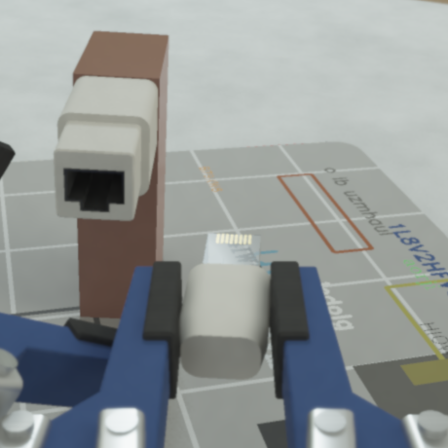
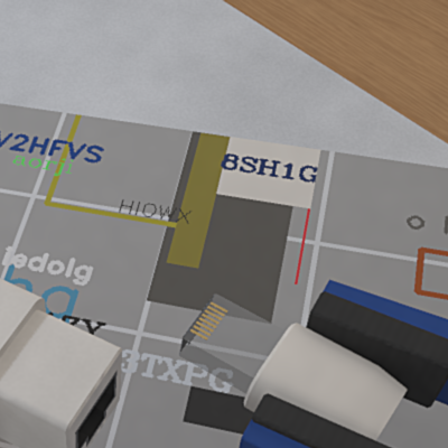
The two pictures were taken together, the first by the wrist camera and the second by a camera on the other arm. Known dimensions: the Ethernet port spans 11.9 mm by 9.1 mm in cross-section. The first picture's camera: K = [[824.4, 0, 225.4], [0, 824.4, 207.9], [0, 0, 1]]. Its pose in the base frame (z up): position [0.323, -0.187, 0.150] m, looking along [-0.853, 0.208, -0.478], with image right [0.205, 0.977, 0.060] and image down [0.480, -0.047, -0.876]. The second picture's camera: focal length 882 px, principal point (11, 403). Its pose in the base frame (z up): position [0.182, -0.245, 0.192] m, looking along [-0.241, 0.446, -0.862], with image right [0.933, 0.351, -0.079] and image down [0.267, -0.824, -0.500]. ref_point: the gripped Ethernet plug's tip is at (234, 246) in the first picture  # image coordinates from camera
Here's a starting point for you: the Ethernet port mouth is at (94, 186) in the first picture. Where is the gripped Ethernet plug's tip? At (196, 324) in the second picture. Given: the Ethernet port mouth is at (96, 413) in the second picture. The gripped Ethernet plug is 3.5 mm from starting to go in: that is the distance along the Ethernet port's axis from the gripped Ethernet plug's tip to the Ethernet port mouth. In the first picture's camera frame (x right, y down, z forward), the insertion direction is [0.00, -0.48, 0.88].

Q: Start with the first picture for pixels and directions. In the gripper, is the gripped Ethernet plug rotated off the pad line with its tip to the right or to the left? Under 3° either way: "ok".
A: right
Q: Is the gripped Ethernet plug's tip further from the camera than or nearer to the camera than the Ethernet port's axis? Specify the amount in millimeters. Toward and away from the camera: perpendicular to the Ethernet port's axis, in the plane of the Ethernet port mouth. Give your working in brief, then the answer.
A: The first picture: tip at (234, 246), Ethernet port at (94, 186)
The second picture: tip at (196, 324), Ethernet port at (96, 413)
Let g be the gap along the axis, d the offset away from the first picture's camera, and s the offset to the right in the first picture
s ≈ 32.4 mm
In the first picture it looks 3.5 mm out along the axis: 0.48 g + 0.86 d - 0.16 s = 3.5
In the second picture it looks 9.2 mm out along the axis: 0.97 g + 0.21 d + 0.13 s = 9.2
Solving: g = 3.4 mm, d = 8.2 mm
So: 8.2 mm further
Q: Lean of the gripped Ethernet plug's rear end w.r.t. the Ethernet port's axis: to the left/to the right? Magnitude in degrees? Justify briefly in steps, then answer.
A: Tip at (234, 246)
30 mm back along its center line: (223, 332)
If it were straight, that would be at (235, 327)
The difference has a component of 10.7 px to the left
At about 5.2 px/mm, that's 10.7 / 5.2 = 2.1 mm
Its rear end leans asin(2.1 / 30) = 4° that way, so its tip points to the right
So: 4° left
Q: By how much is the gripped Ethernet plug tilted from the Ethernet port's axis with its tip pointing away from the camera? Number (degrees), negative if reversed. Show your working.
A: If it were straight, the gripped Ethernet plug would be seen about 31° from end-on
It's seen about 34° from end-on
Its rear end leans 34 - 31 = 3° further from the camera, so its tip points nearer to the camera
So: -3
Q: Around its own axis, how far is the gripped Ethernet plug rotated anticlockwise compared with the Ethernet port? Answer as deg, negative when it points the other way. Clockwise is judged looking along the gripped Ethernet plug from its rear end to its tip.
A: 3
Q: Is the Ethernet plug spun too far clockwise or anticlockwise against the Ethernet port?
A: anticlockwise
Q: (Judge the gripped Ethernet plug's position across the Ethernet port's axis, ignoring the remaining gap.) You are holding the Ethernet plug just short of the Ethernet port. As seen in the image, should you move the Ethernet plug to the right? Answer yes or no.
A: No
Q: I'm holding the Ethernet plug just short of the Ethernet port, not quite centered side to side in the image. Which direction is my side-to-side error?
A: Rightward.
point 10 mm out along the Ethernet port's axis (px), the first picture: (87, 208)
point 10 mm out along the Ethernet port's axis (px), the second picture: (150, 440)
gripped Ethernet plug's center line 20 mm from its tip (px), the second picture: (292, 377)
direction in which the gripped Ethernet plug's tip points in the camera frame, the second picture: [-0.80, -0.51, 0.32]
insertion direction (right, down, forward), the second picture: [-0.84, -0.43, 0.33]
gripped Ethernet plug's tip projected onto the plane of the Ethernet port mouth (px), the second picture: (179, 316)
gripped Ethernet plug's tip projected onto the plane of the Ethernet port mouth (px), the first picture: (234, 238)
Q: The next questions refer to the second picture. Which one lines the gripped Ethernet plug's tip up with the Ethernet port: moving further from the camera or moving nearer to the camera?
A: nearer
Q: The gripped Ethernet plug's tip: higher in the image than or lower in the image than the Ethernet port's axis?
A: higher
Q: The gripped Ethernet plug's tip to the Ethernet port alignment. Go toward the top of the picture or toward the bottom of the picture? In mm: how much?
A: 21.4 mm down
